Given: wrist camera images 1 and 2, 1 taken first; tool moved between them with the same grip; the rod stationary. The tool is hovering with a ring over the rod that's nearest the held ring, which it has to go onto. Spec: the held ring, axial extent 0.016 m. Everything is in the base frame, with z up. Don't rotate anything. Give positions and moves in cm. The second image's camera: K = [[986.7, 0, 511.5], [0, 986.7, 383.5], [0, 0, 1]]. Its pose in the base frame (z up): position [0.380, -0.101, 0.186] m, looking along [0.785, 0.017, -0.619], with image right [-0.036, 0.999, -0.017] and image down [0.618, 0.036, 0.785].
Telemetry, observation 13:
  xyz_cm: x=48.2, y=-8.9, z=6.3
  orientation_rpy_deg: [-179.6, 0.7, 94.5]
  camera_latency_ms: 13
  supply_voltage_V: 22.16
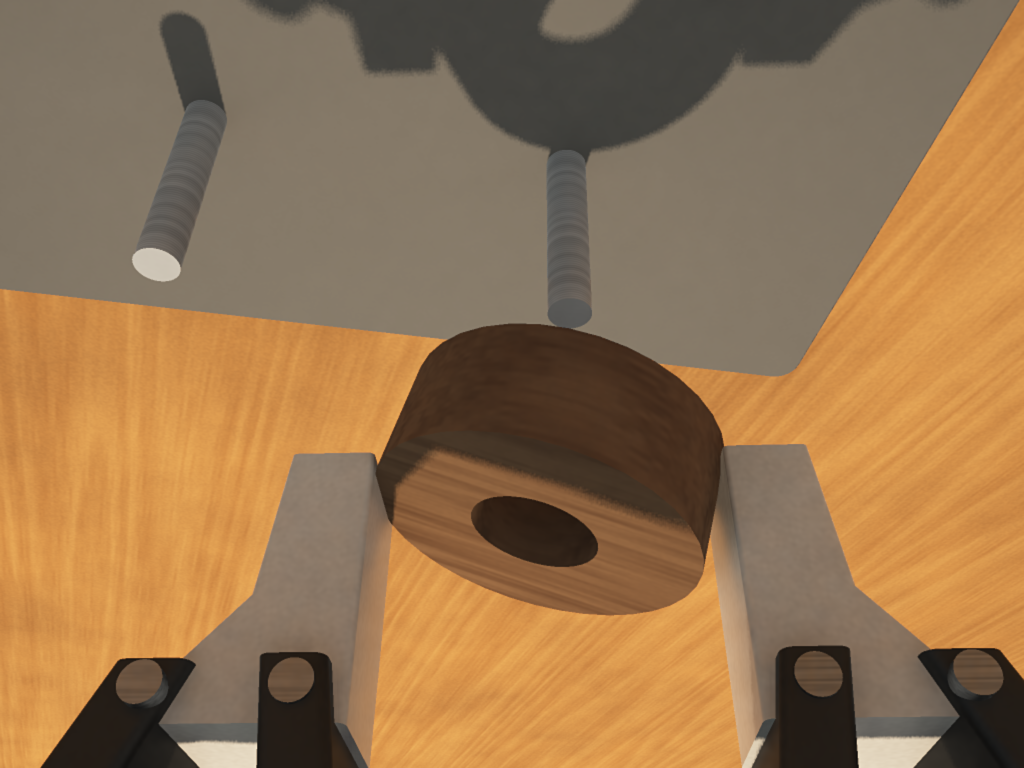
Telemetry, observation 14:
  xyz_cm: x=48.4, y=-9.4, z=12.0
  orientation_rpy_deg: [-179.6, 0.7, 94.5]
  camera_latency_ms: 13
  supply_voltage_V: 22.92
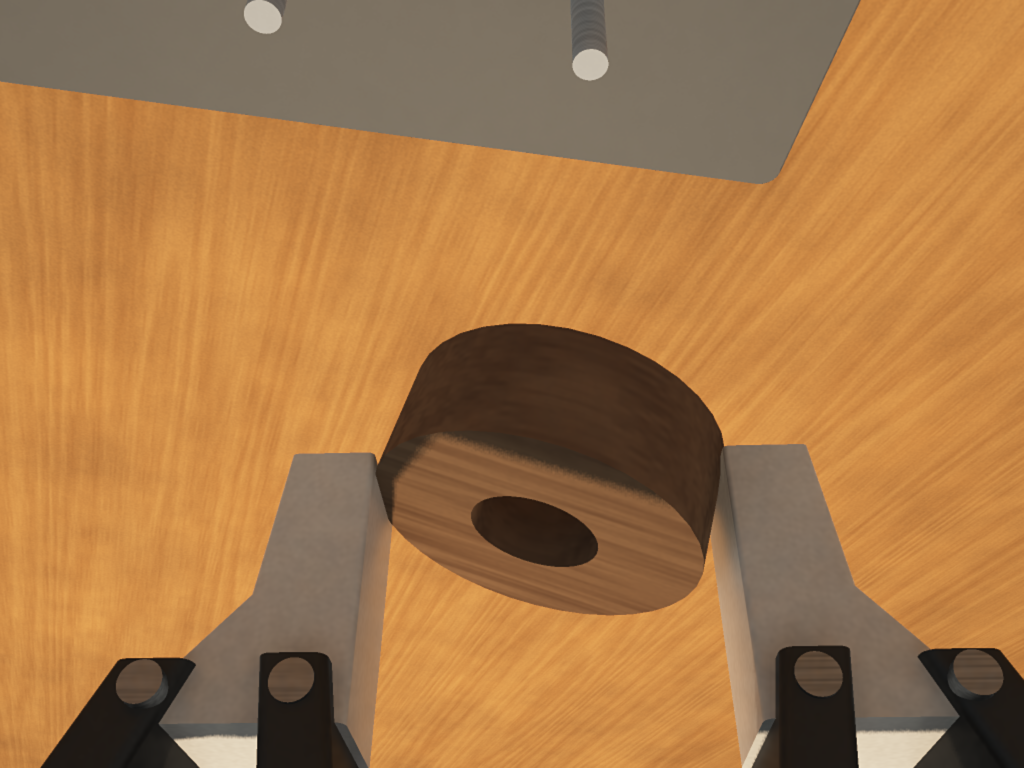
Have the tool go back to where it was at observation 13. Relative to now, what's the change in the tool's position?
x=-0.2, y=0.5, z=-5.7
